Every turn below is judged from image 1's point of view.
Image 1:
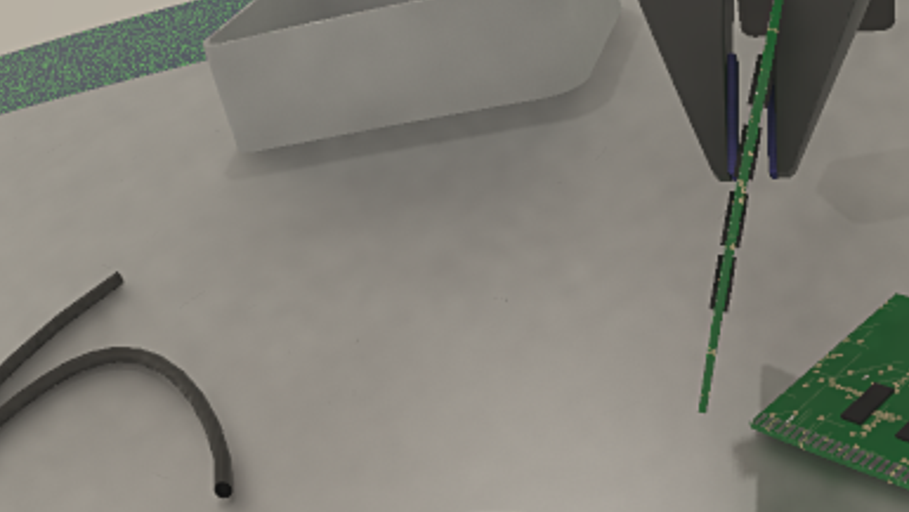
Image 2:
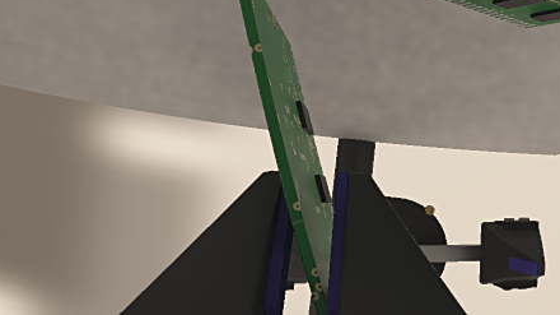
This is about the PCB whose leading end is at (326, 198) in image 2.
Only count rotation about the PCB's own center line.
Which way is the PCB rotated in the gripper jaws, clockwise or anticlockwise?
Clockwise
